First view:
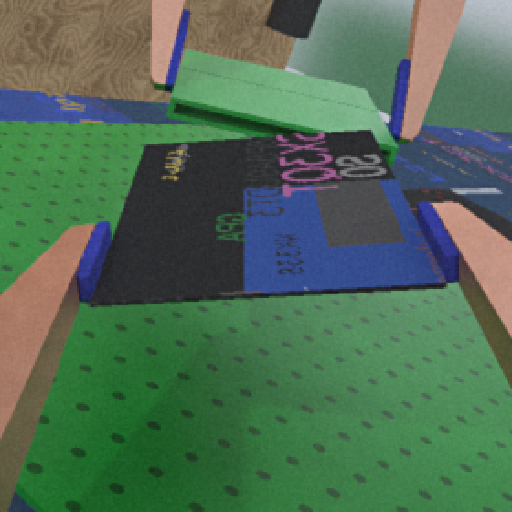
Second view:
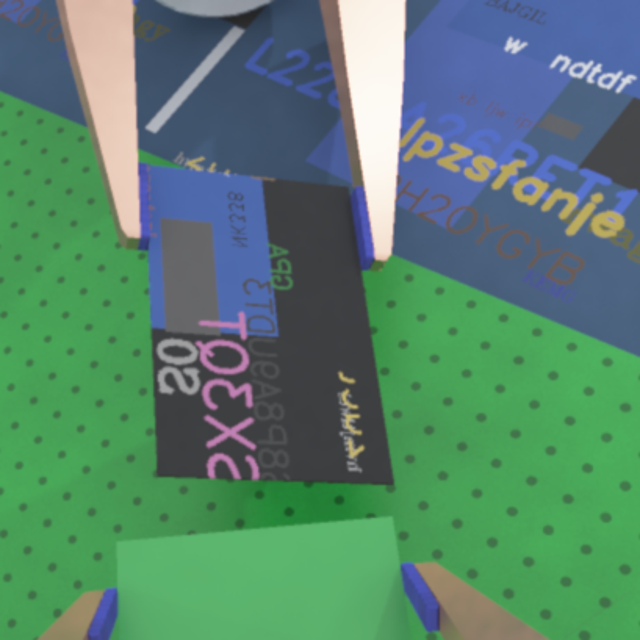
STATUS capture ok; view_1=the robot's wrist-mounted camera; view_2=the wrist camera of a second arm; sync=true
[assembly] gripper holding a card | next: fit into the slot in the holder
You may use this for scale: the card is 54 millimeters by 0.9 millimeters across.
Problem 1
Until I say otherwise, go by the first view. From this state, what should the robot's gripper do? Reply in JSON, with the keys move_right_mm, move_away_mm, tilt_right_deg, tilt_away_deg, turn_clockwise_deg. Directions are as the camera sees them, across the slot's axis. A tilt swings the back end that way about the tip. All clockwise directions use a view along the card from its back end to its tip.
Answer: {"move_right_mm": 6.3, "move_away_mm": 2.5, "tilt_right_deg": 0, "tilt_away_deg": 0, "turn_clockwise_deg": 17}

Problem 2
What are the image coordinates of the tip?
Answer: [256, 138]

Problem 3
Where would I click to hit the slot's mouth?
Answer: [282, 132]

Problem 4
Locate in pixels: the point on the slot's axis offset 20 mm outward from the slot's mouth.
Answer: [285, 155]

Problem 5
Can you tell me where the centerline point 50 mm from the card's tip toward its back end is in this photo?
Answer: [260, 212]

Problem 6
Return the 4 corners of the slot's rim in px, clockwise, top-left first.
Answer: [175, 102], [391, 151], [388, 161], [172, 113]

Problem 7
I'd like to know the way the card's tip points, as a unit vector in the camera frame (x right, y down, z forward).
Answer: [0.07, -0.32, 0.95]

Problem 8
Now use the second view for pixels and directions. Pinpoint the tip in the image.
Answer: [279, 480]

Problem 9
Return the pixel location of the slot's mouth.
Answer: [252, 533]

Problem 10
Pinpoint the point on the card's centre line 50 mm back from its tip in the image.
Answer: [260, 292]

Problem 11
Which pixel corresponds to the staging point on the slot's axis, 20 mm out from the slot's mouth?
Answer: [245, 450]

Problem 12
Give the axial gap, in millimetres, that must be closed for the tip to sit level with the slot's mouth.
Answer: 11.7 mm

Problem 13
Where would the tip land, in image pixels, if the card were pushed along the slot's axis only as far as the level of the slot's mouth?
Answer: [284, 530]

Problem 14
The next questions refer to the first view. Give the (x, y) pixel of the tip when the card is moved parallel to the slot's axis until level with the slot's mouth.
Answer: [256, 125]
